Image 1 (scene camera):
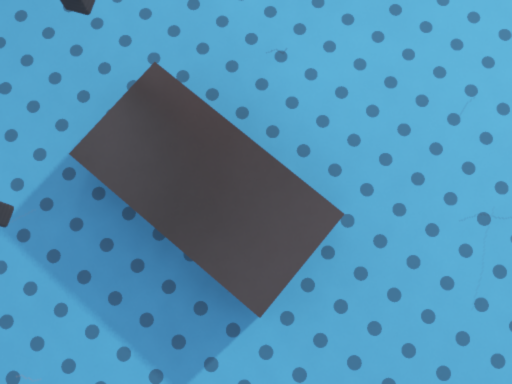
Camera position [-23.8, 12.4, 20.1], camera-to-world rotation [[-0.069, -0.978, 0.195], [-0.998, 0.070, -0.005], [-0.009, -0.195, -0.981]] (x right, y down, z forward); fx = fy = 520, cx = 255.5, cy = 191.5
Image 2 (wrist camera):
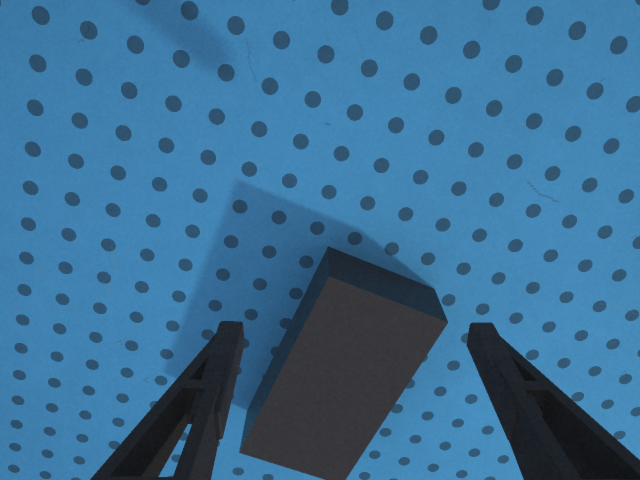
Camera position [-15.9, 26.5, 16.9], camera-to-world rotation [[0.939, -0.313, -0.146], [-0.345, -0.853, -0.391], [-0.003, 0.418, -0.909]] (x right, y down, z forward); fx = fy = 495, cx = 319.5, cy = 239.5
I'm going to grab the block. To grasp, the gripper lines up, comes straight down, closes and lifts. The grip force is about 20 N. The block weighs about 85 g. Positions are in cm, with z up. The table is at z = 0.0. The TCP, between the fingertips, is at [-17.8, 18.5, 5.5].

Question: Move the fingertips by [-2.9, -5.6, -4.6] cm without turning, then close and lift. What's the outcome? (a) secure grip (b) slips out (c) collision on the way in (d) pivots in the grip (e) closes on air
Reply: a

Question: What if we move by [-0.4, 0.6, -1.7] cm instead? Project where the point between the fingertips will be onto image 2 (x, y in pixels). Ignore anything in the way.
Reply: [332, 290]

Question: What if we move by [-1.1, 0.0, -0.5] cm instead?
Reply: [318, 335]

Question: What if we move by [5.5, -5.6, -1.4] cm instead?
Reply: [566, 394]

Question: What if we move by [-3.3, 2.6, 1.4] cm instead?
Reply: [193, 323]

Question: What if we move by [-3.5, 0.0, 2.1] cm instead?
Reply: [228, 424]
